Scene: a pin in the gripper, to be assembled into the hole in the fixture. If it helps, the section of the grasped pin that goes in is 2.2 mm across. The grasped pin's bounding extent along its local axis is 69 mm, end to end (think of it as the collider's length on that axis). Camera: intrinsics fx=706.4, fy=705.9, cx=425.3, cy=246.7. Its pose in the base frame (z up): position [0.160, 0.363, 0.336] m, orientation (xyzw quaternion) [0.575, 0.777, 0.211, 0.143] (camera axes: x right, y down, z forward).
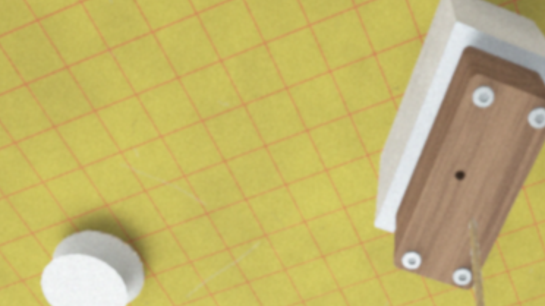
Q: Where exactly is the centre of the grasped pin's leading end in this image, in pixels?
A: (472, 216)

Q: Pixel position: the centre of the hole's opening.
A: (460, 175)

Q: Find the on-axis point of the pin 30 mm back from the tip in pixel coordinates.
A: (478, 283)

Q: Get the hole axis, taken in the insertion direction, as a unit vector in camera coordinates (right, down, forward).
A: [-0.02, -0.49, 0.87]

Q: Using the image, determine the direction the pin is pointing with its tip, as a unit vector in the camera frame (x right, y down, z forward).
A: [0.00, -0.58, 0.81]

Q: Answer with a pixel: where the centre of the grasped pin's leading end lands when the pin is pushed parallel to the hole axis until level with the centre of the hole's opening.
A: (464, 170)

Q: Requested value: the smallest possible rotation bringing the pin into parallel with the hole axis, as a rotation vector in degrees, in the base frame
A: [0, -6, 0]

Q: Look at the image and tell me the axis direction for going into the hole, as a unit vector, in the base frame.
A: [0.00, 0.00, -1.00]

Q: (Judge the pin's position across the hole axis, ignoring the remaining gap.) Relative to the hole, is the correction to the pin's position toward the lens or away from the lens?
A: Away from the lens

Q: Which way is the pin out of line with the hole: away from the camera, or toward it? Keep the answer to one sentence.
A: It is out of line toward the camera.

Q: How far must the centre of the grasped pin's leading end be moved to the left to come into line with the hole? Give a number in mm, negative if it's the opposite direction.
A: 1

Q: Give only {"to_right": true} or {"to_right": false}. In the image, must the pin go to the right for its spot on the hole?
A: {"to_right": false}

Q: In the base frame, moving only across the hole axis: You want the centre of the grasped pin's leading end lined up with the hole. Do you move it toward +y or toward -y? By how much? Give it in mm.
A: -y, 1 mm

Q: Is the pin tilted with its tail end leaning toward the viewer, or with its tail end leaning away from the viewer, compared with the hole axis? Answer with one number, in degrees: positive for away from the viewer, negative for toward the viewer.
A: 5.6

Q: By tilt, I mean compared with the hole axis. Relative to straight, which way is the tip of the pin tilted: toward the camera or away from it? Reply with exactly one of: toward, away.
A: toward

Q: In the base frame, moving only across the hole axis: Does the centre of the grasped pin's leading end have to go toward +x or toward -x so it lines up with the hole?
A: +x

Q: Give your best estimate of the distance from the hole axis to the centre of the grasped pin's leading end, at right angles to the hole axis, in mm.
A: 2 mm
